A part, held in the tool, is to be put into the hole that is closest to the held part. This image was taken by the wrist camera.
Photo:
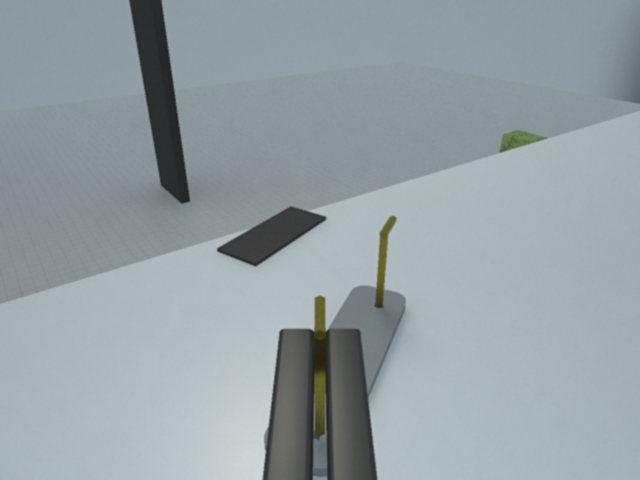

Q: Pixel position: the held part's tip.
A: [320, 432]
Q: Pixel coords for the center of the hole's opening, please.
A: [314, 435]
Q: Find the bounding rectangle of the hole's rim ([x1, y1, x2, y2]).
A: [308, 430, 320, 440]
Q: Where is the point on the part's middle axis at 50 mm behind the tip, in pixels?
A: [320, 325]
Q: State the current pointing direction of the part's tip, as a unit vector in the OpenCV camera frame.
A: [0.00, 0.88, 0.48]
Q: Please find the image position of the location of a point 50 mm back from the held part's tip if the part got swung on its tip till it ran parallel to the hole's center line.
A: [320, 325]
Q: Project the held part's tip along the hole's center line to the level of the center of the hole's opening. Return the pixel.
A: [320, 438]
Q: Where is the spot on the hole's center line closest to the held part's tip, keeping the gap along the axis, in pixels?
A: [314, 429]
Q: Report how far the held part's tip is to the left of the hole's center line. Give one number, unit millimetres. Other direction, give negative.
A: -2
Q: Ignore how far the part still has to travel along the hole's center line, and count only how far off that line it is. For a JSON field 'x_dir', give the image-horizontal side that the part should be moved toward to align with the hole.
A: left
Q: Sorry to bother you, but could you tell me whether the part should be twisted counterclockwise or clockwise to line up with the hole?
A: Clockwise
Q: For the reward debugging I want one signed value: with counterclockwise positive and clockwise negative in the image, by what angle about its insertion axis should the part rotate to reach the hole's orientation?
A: -22°
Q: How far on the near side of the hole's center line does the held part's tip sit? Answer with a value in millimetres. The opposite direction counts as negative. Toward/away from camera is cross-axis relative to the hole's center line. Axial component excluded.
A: 1
